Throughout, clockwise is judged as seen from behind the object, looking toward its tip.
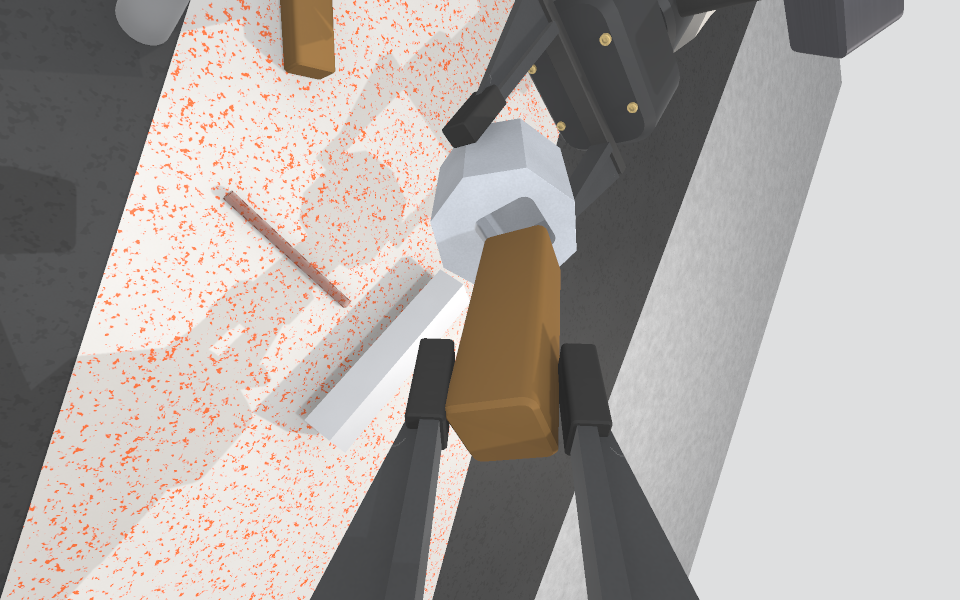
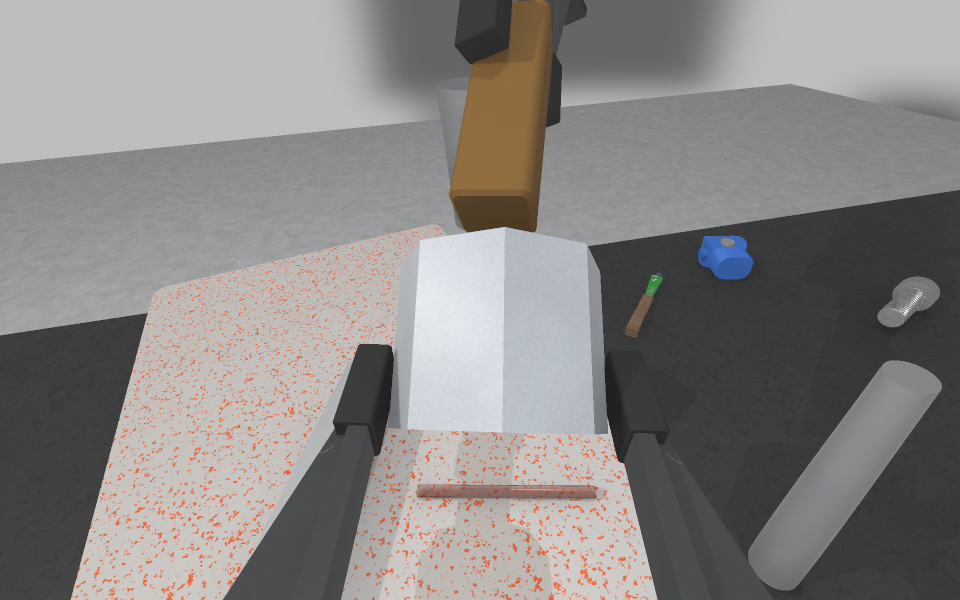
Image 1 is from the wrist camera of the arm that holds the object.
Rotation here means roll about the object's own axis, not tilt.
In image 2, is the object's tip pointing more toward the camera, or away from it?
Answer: toward
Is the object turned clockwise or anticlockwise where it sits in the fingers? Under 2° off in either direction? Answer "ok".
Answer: anticlockwise
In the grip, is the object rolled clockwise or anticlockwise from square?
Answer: anticlockwise
